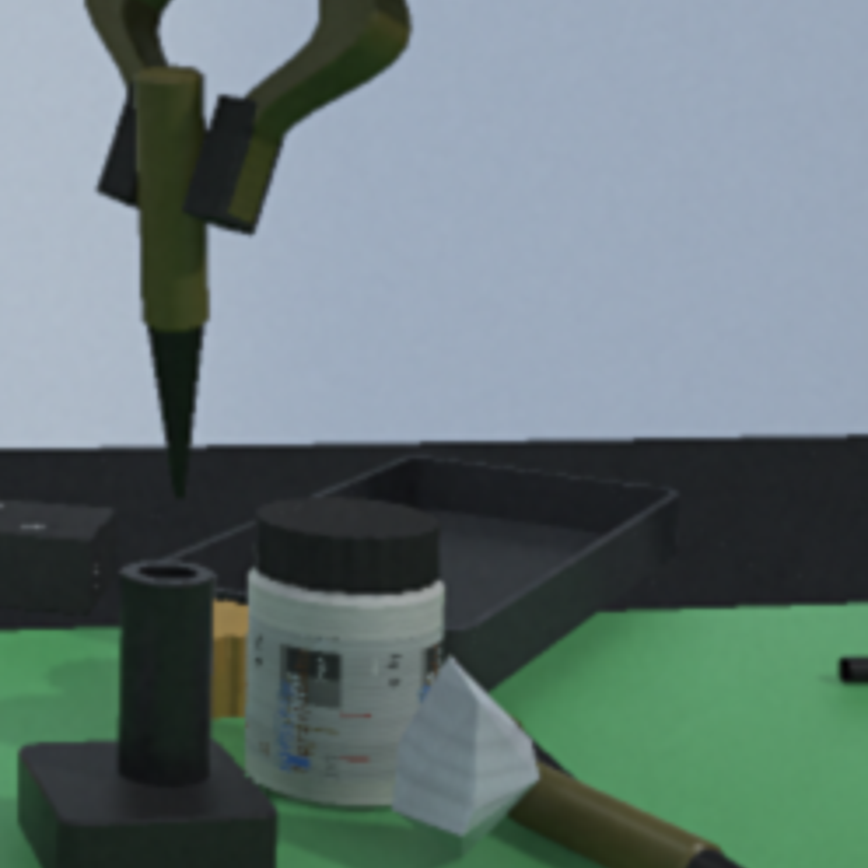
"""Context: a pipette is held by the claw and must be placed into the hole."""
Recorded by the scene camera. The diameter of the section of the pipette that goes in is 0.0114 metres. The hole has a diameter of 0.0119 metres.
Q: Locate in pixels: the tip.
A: [179, 497]
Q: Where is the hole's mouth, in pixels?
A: [168, 572]
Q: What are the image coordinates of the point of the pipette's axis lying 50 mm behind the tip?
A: [173, 252]
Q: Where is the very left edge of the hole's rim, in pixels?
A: [137, 570]
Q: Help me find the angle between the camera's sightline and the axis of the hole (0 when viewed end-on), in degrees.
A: 75.9 degrees
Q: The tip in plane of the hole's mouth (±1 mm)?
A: no
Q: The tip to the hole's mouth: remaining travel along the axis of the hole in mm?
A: 15 mm
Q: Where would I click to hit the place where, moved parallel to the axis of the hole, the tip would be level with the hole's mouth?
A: [178, 574]
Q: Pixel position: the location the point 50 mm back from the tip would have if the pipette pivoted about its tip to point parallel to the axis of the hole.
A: [185, 243]
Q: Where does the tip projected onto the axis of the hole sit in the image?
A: [169, 494]
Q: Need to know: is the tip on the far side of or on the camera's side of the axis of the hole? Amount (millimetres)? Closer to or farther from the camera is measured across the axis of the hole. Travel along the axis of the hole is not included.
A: Can't tell exactly from this view: somewhere between 9 mm to the camera's side and 3 mm to the far side. A closer look or another angle would help.
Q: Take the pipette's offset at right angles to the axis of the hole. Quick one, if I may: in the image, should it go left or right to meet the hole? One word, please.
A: left
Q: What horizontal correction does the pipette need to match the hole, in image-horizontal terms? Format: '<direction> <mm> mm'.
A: left 2 mm
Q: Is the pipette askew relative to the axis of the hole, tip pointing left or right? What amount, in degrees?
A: right, 2.5 degrees
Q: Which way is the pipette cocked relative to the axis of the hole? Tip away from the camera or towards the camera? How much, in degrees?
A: away, 10.5 degrees
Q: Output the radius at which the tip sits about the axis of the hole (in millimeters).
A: 3 mm
